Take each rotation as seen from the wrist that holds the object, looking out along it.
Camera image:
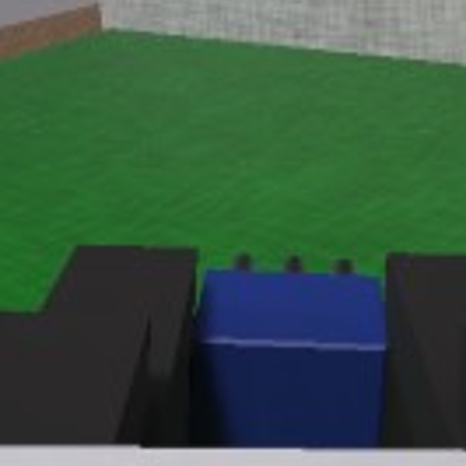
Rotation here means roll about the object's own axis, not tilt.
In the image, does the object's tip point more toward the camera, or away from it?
away
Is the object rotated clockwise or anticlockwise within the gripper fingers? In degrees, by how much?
0°
